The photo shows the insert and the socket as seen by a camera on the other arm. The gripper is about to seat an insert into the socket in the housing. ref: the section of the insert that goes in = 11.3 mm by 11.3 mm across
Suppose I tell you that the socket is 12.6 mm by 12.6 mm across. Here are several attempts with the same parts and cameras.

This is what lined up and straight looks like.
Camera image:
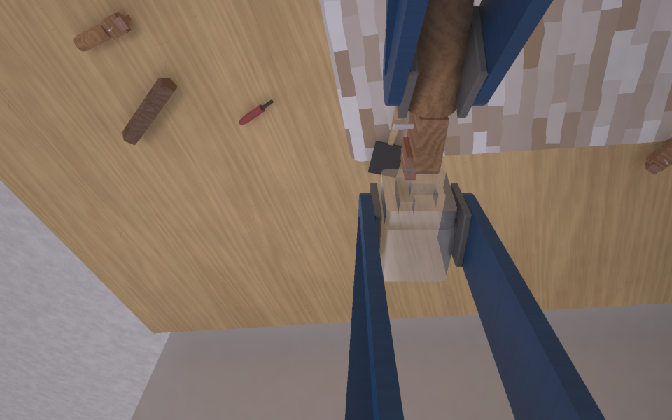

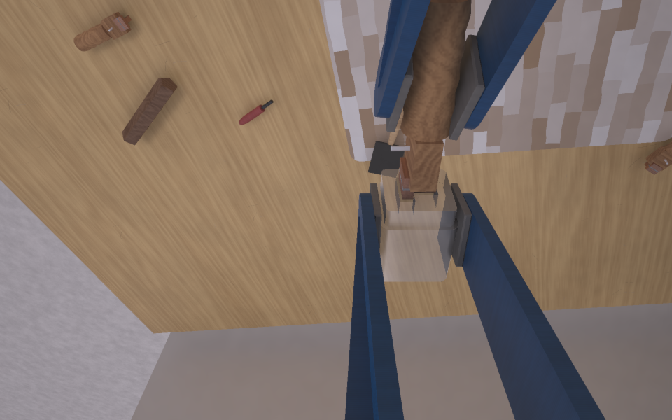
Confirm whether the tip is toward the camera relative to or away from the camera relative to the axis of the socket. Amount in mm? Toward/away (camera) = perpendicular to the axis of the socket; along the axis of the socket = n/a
toward, 0.1 mm
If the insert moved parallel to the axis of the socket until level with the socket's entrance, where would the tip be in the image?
[417, 189]

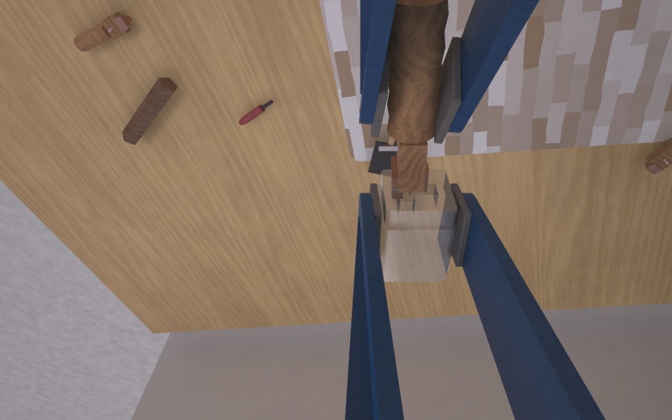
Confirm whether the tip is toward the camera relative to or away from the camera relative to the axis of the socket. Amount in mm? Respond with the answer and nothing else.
toward, 0.9 mm
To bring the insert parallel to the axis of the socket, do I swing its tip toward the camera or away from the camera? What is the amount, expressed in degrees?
toward, 3 degrees
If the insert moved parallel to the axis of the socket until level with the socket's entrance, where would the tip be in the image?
[408, 189]

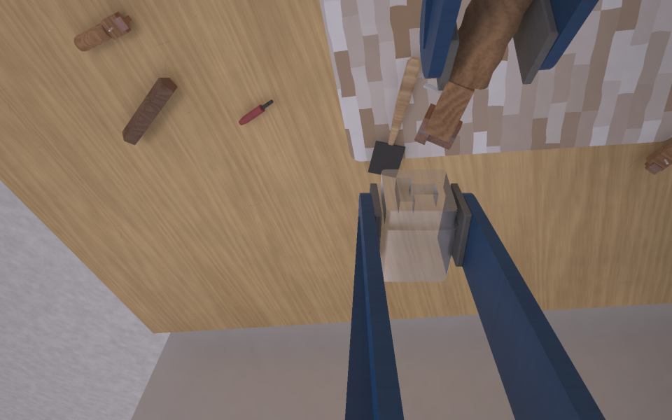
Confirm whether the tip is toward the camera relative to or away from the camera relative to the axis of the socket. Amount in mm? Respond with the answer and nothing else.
away, 8.0 mm
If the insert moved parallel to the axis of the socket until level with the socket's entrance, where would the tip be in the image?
[428, 176]

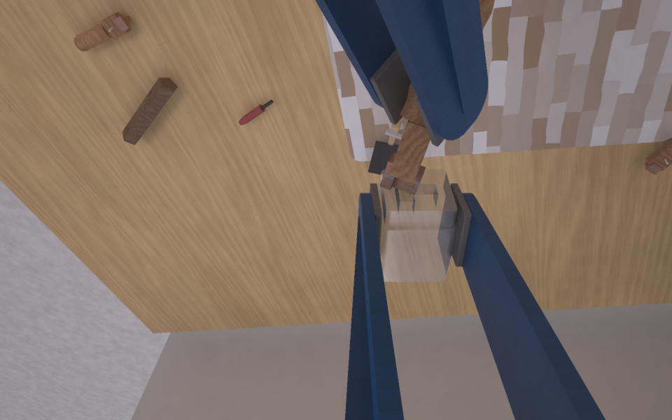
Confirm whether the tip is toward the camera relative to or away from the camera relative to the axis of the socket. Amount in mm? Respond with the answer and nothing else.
toward, 2.8 mm
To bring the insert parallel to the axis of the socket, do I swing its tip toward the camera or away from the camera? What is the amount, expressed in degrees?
away, 18 degrees
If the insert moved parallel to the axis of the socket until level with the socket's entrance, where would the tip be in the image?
[398, 192]

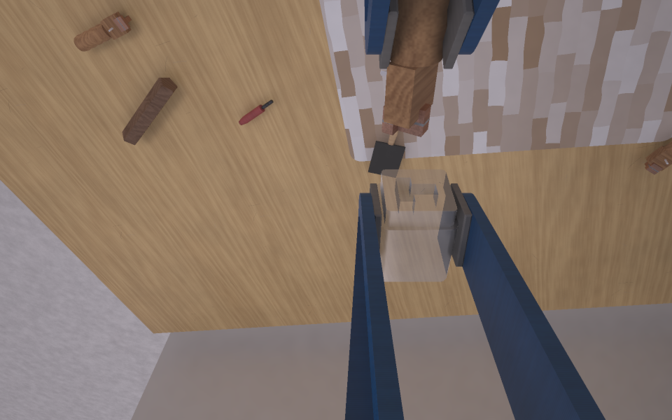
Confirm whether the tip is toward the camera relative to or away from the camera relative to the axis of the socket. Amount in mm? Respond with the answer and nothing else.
away, 0.6 mm
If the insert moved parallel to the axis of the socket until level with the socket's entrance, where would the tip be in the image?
[400, 186]

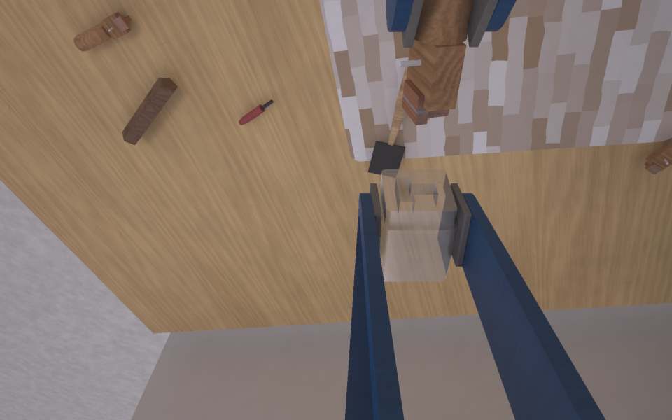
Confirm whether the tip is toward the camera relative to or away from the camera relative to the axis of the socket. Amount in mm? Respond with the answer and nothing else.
toward, 0.2 mm
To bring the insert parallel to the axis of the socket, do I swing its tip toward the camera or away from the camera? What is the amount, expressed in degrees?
away, 2 degrees
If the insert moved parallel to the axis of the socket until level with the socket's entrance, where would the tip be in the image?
[416, 189]
